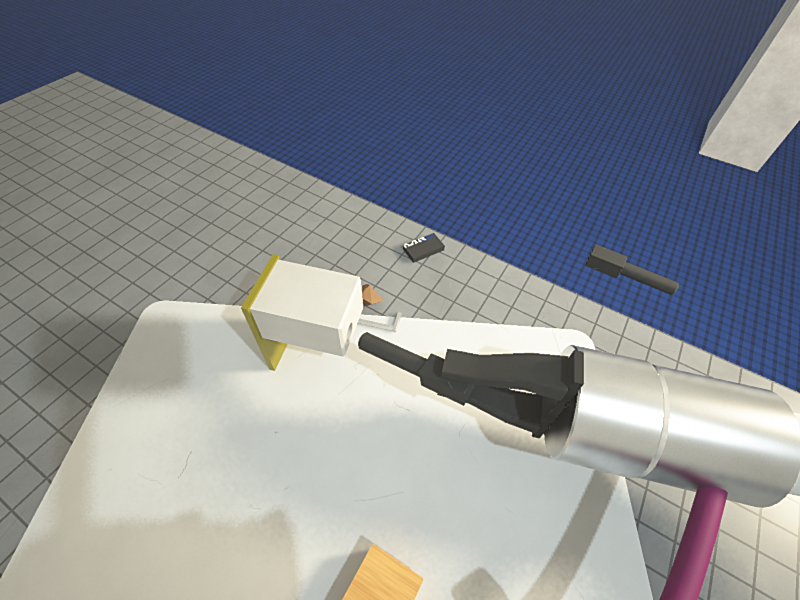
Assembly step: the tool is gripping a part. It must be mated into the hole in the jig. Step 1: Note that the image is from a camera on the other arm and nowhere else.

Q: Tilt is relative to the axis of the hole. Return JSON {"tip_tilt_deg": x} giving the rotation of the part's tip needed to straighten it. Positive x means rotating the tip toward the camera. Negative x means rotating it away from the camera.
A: {"tip_tilt_deg": 15}
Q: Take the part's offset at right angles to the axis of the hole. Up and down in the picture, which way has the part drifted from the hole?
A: Down
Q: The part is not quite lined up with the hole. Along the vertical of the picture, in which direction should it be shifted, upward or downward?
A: Upward
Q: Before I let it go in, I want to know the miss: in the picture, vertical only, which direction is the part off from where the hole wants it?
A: Down
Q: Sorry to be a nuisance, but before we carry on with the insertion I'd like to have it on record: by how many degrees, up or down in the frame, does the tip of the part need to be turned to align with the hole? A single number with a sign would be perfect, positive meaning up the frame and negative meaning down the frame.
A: -10°
